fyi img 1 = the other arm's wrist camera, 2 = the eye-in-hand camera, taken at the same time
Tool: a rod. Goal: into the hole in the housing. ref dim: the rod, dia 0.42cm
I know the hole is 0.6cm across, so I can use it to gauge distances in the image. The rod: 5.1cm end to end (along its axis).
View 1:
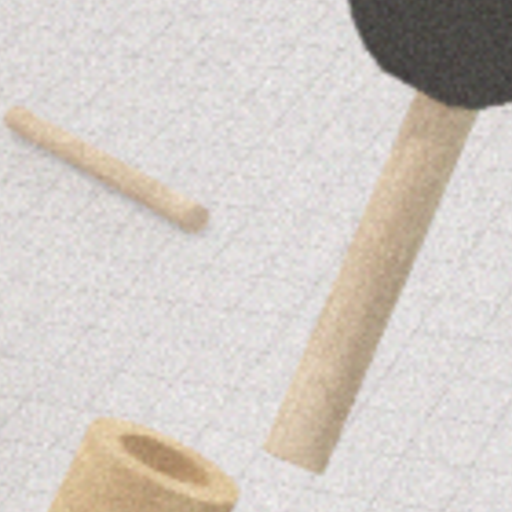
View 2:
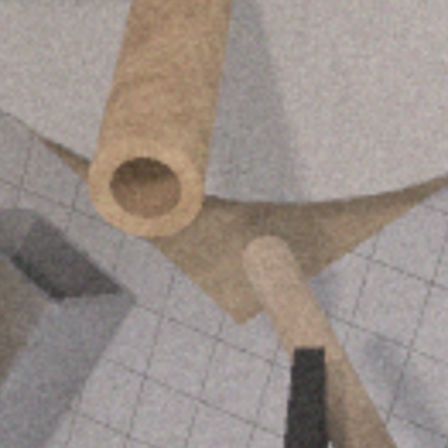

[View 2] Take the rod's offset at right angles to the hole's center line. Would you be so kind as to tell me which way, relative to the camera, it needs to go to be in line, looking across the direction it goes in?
Toward the camera
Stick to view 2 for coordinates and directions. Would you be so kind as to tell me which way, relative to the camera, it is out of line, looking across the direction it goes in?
Away from the camera
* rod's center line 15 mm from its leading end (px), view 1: x=385, y=245
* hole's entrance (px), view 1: x=165, y=459
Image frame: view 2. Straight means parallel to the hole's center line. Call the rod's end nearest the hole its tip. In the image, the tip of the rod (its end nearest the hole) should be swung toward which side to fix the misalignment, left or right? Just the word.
right
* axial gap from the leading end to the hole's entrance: 0.8 mm
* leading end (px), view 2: x=266, y=257
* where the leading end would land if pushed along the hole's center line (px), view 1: x=286, y=473
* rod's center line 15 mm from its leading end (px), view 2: x=311, y=345
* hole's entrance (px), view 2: x=145, y=188
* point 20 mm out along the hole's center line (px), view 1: x=321, y=153
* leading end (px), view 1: x=292, y=462
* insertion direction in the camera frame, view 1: [-0.45, 0.85, 0.28]
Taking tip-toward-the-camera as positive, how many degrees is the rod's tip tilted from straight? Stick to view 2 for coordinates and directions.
-8 degrees
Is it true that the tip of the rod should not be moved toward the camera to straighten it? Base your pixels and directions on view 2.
No
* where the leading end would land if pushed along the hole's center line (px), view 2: x=266, y=252
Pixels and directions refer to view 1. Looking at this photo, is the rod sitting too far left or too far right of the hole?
It's sitting too far right.
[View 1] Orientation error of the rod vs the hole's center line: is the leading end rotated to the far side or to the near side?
near side
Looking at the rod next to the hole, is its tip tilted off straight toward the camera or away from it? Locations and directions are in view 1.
Its tip is tilted off toward the camera.
